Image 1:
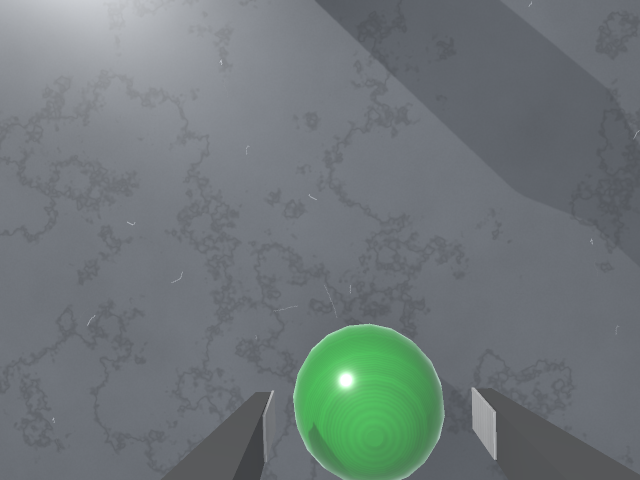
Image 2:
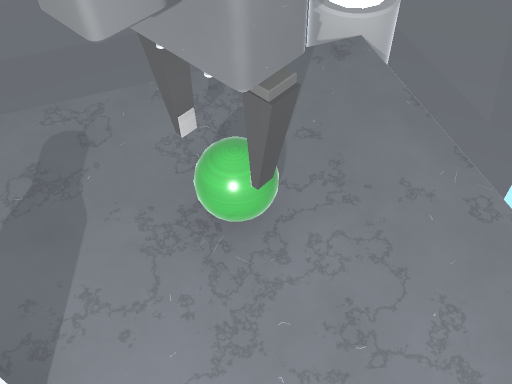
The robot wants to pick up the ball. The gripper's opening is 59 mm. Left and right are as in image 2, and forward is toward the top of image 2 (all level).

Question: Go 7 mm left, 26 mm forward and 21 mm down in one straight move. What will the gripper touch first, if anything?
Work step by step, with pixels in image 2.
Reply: Path of the gripper's tip: (222, 155) to (215, 150)
Height above the table: 58 mm to 37 mm
After 18 mm, a finger hits the ball at (254, 174).
Answer: The ball
